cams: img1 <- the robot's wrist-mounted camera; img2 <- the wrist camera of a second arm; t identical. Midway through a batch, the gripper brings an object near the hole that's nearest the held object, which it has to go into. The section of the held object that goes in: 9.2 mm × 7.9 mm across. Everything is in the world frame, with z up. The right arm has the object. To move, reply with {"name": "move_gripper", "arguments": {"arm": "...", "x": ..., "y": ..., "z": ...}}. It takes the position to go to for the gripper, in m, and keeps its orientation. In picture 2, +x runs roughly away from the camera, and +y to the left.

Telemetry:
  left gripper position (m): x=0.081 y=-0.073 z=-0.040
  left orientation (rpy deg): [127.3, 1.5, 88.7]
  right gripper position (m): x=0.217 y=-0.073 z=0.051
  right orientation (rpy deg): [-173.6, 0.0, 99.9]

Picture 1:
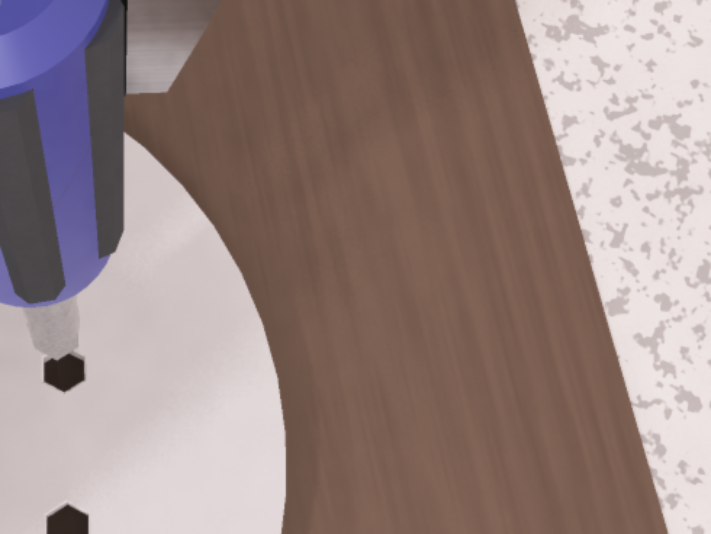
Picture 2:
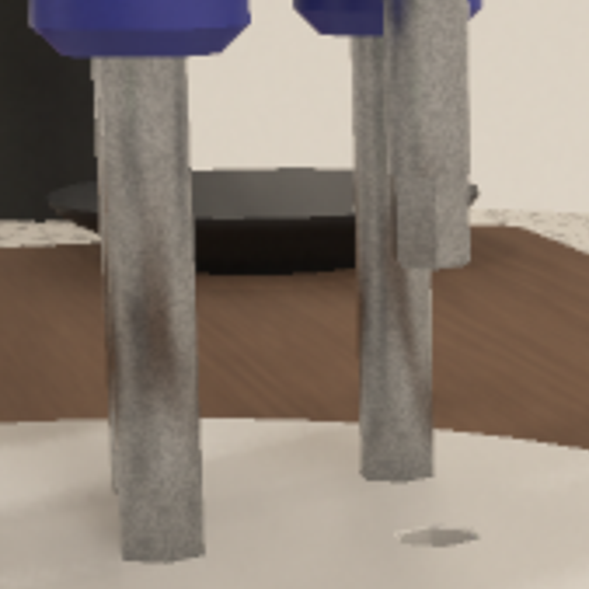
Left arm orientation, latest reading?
[127.3, 1.5, 88.7]
